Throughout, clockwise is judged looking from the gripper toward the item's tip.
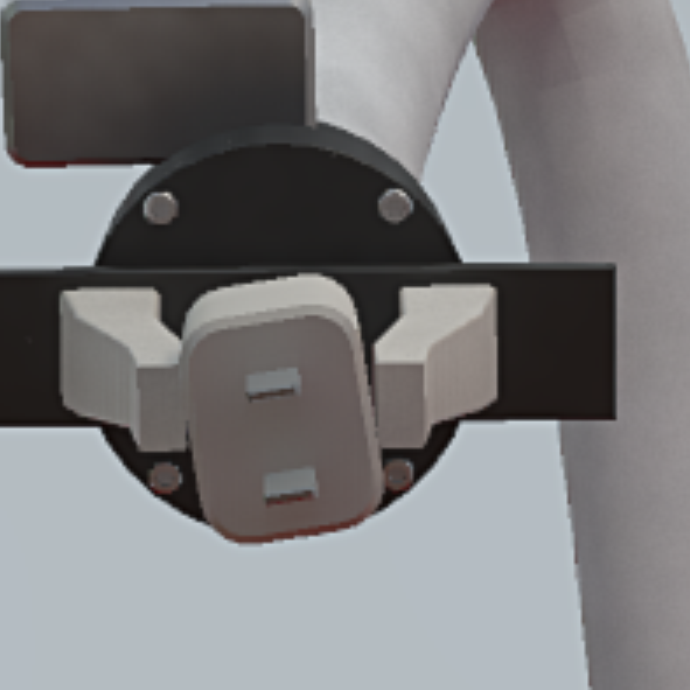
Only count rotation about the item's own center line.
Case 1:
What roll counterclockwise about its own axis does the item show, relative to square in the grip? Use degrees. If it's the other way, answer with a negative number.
-8.6
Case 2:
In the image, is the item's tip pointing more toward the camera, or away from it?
toward
